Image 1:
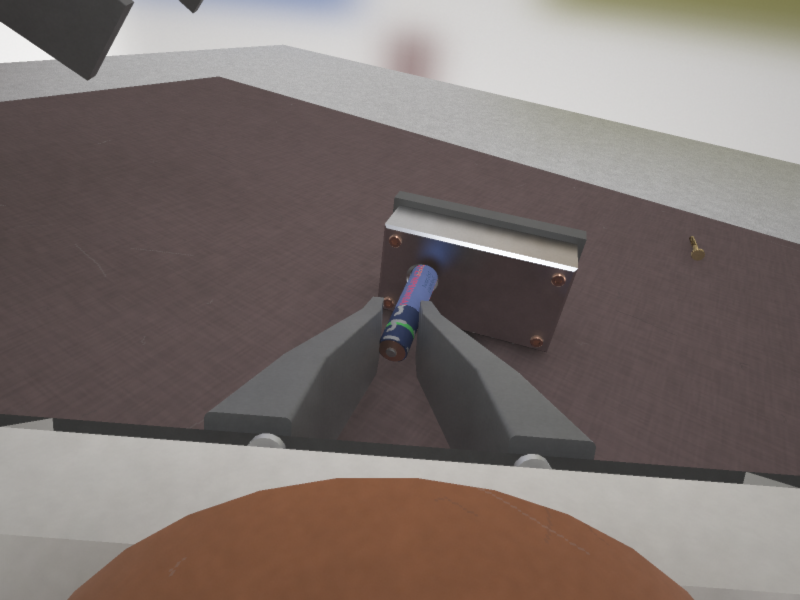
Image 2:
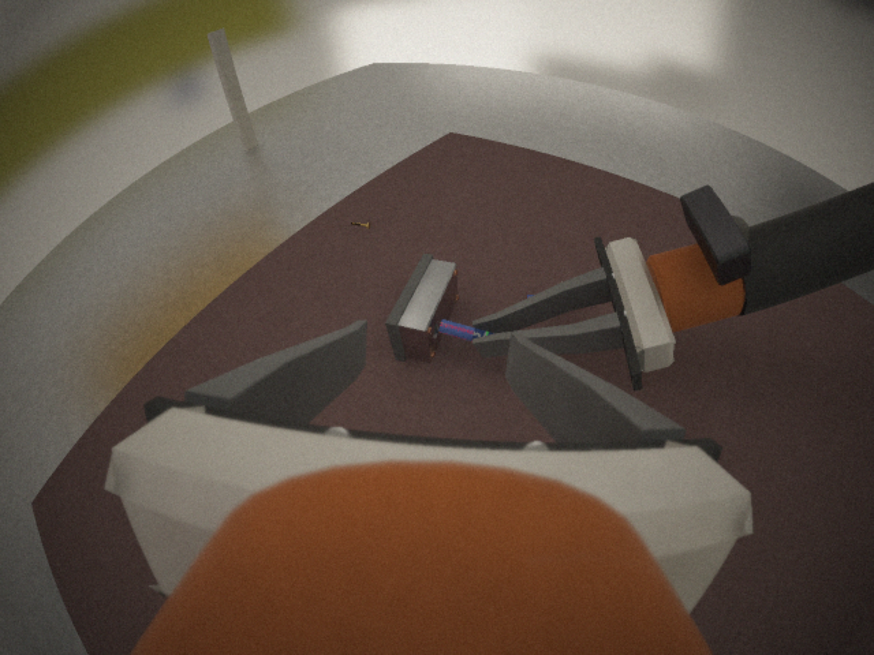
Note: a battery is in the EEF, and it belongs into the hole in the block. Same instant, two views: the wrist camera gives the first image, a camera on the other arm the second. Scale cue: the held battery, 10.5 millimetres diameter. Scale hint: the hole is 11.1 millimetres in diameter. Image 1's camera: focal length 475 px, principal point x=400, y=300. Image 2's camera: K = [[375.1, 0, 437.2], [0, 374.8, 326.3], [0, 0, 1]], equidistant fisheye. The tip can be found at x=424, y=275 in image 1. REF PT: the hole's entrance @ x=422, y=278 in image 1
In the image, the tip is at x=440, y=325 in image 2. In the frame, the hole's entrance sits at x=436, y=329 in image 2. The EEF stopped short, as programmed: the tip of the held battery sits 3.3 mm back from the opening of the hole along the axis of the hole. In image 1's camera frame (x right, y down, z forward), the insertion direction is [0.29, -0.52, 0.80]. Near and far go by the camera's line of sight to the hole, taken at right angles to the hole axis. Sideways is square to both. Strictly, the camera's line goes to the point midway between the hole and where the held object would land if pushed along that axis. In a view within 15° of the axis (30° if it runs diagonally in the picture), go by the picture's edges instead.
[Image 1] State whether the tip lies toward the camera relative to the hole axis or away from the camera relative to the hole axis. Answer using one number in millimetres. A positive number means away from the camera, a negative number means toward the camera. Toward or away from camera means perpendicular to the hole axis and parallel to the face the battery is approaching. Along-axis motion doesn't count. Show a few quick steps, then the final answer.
Image 1: tip at x=424, y=275, hole at x=422, y=278
Image 2: tip at x=440, y=325, hole at x=436, y=329
Let g be the gap along the axis, d the offset away from image 1's camera, and s the offset to the right in image 1
s ≈ 0.4 mm
In image 1 it looks -1.8 mm out along the axis: 0.55 g + 0.84 d = -1.8
In image 2 it looks 2.6 mm out along the axis: 0.97 g + 0.16 d + 0.21 s = 2.6
Solving: g = 3.3 mm, d = -4.3 mm
Answer: -4.3

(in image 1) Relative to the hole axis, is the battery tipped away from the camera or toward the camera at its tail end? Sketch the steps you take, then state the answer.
If it were straight, the battery would be seen about 33° from end-on
It's seen about 38° from end-on
Its tail end leans 38 - 33 = 5° away from the camera, so its tip points toward the camera
Answer: away
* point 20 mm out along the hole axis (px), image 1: x=408, y=304
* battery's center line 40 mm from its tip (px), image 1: x=395, y=342
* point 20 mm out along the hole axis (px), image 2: x=461, y=335
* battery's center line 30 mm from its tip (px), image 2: x=478, y=336
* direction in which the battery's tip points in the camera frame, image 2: [-0.95, -0.26, 0.17]
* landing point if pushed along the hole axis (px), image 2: x=436, y=324
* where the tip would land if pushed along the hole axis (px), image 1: x=426, y=271

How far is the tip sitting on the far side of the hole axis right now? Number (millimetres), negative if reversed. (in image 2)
-2.3
